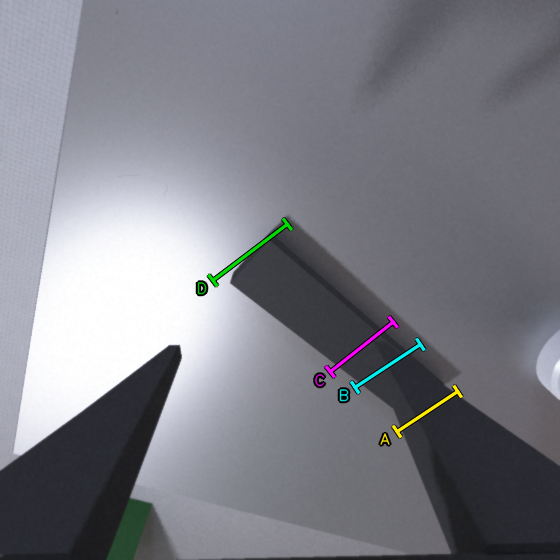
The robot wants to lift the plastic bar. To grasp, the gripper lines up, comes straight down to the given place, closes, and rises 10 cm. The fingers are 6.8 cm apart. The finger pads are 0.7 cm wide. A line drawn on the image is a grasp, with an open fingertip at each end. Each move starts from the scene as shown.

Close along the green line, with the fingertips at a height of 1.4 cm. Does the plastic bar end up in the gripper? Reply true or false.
false

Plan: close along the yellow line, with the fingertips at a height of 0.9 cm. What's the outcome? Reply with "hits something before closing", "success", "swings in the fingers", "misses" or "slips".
misses
